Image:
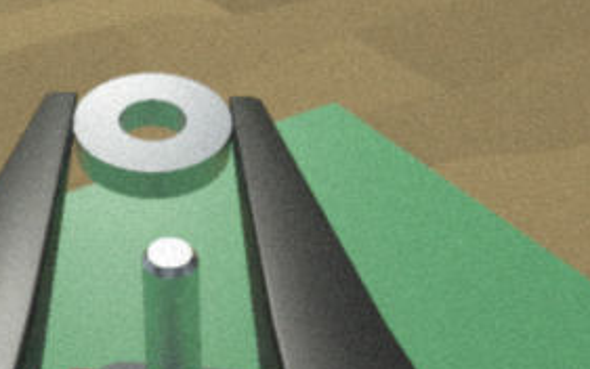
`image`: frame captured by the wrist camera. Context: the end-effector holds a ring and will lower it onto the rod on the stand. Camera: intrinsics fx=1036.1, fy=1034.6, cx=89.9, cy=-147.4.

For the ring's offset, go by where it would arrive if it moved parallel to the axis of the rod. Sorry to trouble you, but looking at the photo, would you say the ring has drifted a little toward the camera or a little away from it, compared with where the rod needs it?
away

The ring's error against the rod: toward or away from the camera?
Away

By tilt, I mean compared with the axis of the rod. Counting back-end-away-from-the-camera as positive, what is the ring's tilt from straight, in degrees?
-5.1 degrees

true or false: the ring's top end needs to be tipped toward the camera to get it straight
false

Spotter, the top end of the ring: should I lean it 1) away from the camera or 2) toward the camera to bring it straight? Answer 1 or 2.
1

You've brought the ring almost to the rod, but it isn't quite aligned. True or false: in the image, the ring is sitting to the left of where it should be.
True

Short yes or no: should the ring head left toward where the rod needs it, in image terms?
No

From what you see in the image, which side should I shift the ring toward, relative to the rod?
The right
